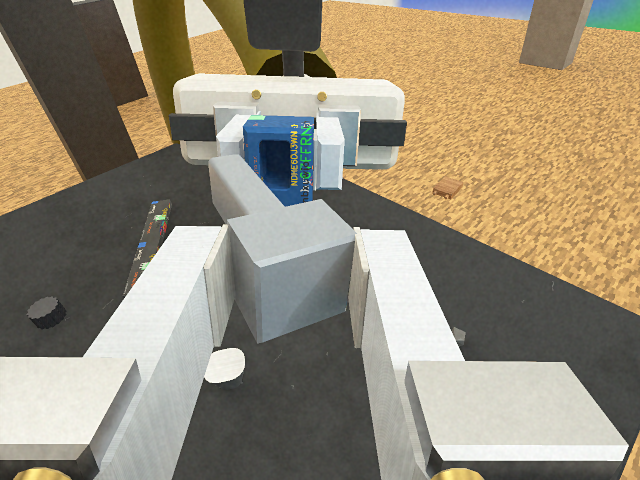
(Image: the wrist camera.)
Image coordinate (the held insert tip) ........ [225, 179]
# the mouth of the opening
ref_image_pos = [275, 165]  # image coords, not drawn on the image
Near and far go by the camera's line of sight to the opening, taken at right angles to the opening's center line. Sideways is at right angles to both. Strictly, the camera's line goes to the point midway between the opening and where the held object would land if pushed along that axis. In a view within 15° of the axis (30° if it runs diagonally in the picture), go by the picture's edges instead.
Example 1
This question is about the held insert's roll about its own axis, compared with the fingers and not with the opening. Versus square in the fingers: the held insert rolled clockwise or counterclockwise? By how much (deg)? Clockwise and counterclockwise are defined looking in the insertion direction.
clockwise, 2°
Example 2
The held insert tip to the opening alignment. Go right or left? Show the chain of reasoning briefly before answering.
Tip at [225, 179], opening at [275, 165]
Gap along the axis ≈ 11.4 mm
Pushed straight in, it lands at [231, 168]
Its miss has a component of 38.4 px left
Scale that way ≈ 2.78 px/mm
Offset = 38.4 / 2.78 = 13.8 mm
=> right
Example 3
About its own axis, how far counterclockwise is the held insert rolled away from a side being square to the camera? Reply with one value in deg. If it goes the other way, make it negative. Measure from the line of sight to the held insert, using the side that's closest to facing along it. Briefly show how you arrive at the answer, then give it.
Across its tip, its midline runs from [213, 181] to [237, 176]
Square to the camera, that would run from [215, 186] to [236, 171]
So it's rolled about 28° clockwise
=> -28
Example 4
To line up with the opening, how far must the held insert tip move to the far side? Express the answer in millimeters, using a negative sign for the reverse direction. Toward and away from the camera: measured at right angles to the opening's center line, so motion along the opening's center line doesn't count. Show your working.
Tip at [225, 179], opening at [275, 165]
Gap along the axis ≈ 11.4 mm
Pushed straight in, it lands at [231, 168]
Its miss has a component of 21.0 px to the far side
Scale that way ≈ 2.56 px/mm
Offset = 21.0 / 2.56 = 8.2 mm
=> -8.2
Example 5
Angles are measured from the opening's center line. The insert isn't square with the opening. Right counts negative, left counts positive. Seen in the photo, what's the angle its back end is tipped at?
-29°
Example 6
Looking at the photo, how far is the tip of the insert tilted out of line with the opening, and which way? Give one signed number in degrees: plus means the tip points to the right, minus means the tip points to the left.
-29°
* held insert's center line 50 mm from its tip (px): [287, 263]
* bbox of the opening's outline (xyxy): [258, 140, 290, 189]
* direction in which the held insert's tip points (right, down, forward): [-0.48, -0.54, 0.69]
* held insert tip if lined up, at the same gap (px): [272, 176]
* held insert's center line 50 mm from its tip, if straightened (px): [182, 251]
